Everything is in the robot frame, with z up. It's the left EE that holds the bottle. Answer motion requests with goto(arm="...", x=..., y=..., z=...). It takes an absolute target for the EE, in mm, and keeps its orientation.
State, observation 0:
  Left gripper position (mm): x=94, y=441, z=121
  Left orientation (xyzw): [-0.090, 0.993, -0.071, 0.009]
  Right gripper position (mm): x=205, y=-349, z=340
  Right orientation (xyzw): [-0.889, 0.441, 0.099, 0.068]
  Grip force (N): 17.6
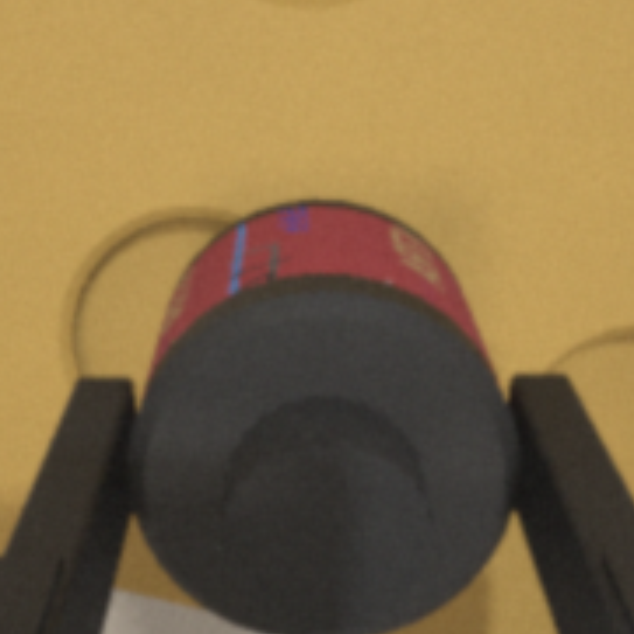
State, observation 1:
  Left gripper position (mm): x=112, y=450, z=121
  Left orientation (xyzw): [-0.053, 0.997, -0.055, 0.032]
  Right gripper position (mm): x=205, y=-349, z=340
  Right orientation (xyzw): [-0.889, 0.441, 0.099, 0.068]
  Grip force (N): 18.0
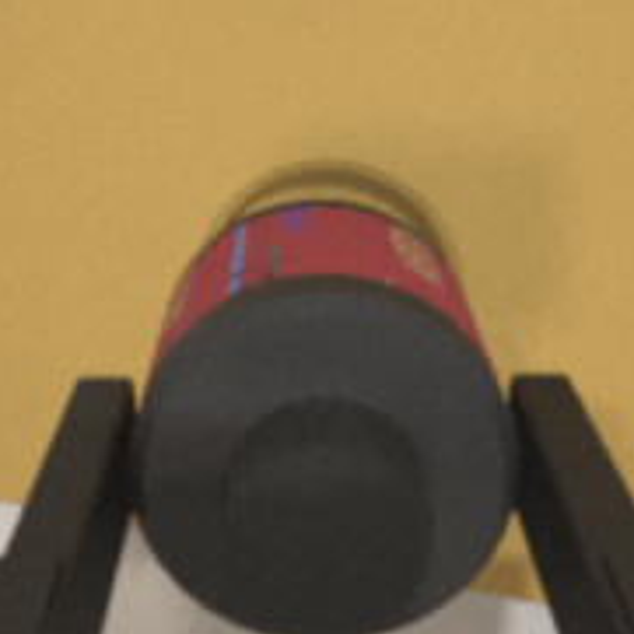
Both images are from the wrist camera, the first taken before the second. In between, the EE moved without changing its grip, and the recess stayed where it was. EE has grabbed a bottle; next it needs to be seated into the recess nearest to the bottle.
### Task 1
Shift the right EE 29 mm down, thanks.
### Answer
goto(arm="right", x=205, y=-349, z=311)
